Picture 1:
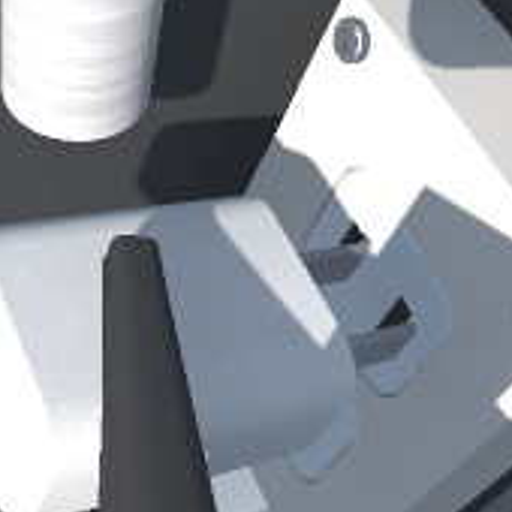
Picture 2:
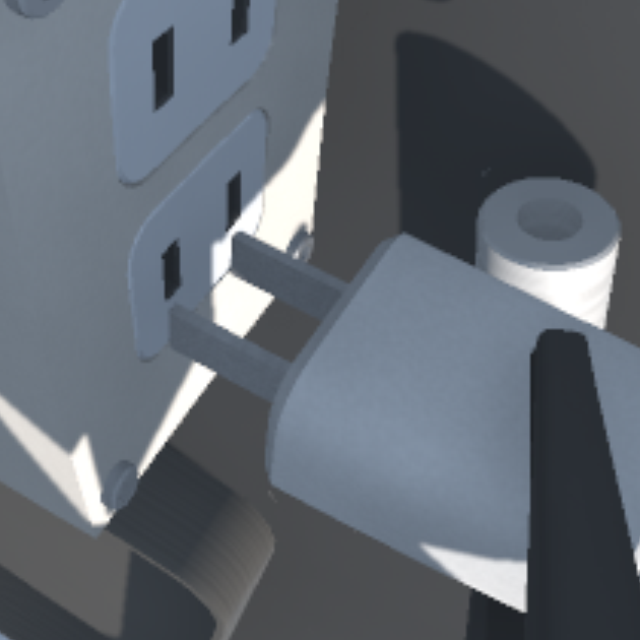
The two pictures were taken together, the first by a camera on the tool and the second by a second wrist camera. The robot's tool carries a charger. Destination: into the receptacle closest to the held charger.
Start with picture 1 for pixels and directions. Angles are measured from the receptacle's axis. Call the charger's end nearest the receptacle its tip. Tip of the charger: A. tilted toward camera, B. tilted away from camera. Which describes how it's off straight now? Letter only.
B

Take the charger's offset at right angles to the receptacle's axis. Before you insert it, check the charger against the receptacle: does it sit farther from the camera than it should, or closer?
Closer

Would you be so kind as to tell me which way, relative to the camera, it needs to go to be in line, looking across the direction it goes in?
Away from the camera

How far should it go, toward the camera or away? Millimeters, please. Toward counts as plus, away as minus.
-4.7 mm

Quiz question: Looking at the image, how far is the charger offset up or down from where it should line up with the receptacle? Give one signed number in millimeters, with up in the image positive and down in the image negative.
-2.4 mm

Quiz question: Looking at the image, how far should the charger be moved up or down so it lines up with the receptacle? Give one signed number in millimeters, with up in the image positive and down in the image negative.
+2.4 mm

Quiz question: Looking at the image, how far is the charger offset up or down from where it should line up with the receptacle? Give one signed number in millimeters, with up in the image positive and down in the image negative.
-2.4 mm
